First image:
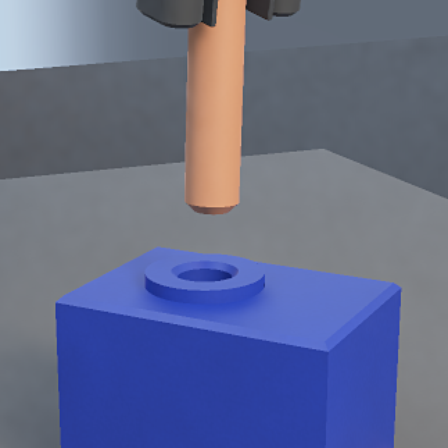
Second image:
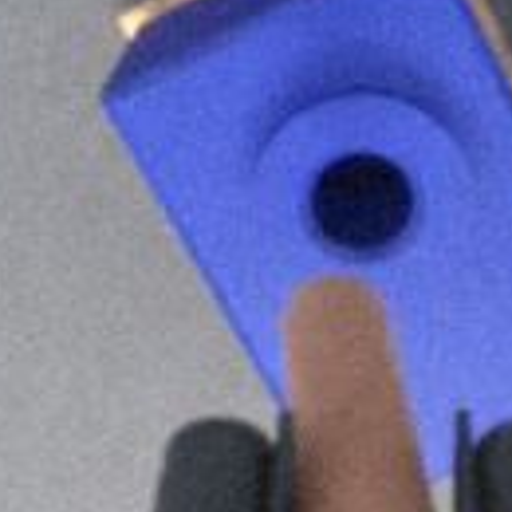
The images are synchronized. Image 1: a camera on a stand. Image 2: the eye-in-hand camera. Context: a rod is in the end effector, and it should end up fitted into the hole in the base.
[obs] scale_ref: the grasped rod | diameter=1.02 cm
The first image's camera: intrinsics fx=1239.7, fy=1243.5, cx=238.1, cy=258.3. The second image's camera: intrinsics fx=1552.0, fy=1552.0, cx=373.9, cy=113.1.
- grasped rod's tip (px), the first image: (211, 210)
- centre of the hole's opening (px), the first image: (204, 271)
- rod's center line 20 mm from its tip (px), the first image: (214, 103)
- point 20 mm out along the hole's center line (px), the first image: (204, 170)
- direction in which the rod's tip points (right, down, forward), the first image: [-0.03, 0.97, 0.25]
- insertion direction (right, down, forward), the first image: [-0.01, 0.95, 0.30]
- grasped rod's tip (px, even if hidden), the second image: (333, 316)
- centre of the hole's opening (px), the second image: (362, 205)
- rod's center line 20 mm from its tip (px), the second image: (346, 404)
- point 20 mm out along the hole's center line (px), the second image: (367, 274)
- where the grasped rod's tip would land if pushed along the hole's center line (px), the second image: (332, 265)
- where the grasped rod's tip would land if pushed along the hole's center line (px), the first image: (211, 282)
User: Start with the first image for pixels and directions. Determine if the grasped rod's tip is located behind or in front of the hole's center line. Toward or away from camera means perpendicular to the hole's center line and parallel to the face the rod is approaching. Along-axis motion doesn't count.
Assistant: in front
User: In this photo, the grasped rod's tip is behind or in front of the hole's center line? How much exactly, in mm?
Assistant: 7 mm in front
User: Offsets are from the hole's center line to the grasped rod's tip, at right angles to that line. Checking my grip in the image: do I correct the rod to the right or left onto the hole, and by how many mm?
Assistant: Left, 1 mm
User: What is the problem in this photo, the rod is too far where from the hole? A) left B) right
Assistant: B
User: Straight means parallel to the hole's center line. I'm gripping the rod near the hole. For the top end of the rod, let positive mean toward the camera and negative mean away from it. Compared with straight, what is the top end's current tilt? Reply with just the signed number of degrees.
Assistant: -3
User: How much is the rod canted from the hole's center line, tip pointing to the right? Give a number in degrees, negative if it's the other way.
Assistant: -2
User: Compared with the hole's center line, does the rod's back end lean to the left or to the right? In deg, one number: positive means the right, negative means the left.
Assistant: +2
